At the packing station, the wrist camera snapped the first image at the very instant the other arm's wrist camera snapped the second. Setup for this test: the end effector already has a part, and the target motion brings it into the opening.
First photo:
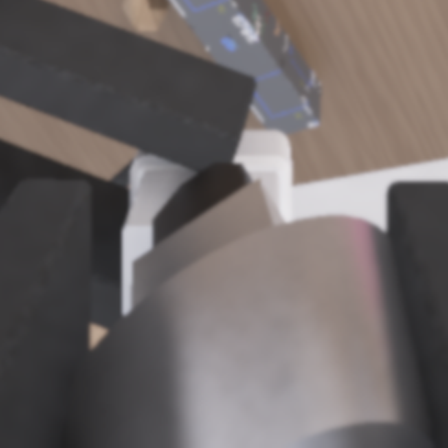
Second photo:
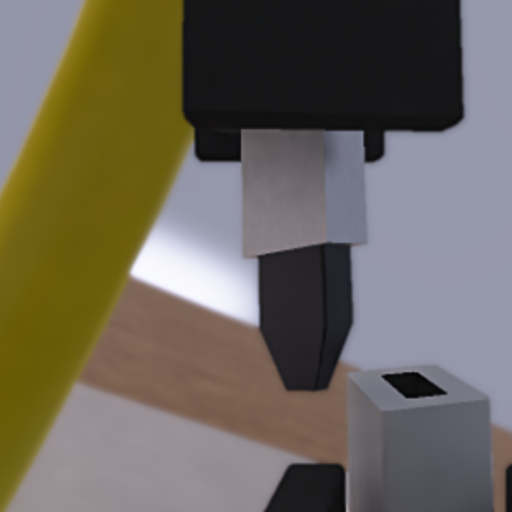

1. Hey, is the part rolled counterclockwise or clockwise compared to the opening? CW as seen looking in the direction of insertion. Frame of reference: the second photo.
Counterclockwise

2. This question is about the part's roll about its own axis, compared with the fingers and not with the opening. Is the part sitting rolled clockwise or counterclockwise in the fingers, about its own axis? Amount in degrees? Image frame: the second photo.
Counterclockwise, 31 deg

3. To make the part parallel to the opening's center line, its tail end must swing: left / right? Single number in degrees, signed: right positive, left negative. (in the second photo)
1

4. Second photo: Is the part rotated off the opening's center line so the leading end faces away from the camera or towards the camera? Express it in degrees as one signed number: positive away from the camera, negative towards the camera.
-8

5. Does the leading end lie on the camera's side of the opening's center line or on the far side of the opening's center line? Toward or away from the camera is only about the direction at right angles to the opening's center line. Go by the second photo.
Camera's side

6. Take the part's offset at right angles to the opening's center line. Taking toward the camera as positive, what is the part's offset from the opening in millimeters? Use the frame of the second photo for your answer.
2.1 mm

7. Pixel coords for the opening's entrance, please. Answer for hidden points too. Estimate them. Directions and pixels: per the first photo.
(202, 274)

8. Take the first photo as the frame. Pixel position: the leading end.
(201, 179)

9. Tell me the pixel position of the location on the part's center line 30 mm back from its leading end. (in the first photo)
(228, 364)

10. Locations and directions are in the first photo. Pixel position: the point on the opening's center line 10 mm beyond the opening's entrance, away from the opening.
(194, 332)

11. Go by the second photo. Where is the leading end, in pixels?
(306, 390)

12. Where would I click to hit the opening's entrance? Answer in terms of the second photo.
(412, 384)

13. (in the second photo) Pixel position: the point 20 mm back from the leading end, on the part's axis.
(301, 180)

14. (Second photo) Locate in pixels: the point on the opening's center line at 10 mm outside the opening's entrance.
(409, 281)

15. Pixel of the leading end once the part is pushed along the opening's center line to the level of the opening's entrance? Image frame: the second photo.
(306, 395)

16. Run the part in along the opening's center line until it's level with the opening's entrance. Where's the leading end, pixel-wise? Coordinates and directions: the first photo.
(201, 177)

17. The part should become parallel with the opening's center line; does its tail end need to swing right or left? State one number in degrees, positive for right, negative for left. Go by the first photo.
-8

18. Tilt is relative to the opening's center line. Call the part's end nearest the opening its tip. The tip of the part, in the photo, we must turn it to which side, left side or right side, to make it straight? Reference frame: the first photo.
right
